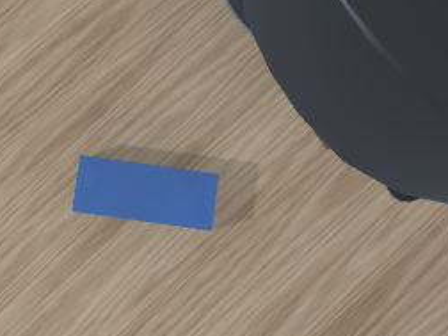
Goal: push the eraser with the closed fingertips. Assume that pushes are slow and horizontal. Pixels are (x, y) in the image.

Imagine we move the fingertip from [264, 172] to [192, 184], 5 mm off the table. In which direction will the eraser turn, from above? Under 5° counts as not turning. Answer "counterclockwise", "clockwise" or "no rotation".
no rotation

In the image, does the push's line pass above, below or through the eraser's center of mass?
Through it

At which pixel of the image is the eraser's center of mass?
[145, 193]
